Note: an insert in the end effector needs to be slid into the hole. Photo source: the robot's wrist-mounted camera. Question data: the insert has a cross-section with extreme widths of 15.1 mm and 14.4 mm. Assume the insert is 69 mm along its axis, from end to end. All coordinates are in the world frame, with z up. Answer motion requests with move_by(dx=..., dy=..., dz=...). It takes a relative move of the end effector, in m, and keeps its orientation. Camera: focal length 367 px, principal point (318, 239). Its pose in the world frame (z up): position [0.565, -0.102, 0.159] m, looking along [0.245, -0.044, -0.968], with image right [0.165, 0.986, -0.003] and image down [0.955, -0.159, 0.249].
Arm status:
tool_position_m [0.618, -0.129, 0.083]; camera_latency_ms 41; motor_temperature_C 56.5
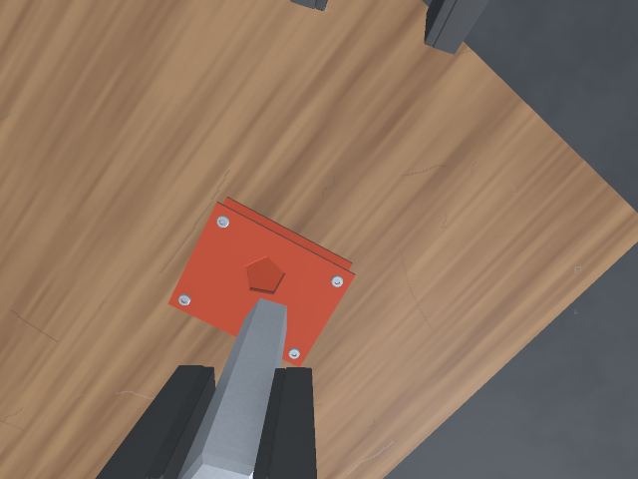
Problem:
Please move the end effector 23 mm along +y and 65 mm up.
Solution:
move_by(dx=0.000, dy=0.023, dz=0.065)

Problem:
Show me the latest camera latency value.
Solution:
41 ms

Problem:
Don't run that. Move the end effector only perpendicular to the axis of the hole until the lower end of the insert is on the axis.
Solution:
move_by(dx=-0.007, dy=-0.004, dz=0.000)
